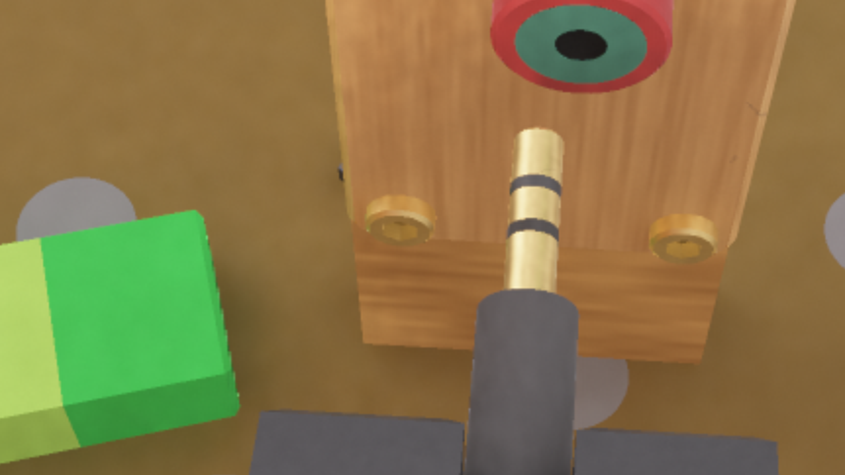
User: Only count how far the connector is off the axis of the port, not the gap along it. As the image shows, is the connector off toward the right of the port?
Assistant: No

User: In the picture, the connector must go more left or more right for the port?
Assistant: More right

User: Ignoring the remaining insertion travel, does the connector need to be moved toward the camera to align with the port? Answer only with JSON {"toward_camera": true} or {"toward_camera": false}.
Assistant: {"toward_camera": true}
